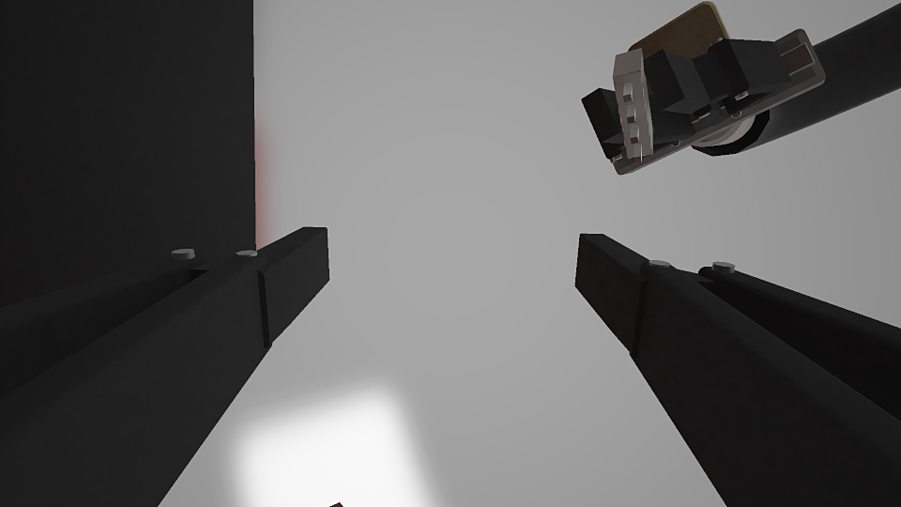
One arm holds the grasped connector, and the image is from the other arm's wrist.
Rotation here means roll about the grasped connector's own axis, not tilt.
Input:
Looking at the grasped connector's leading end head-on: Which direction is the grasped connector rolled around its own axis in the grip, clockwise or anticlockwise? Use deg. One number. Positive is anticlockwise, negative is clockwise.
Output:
-20
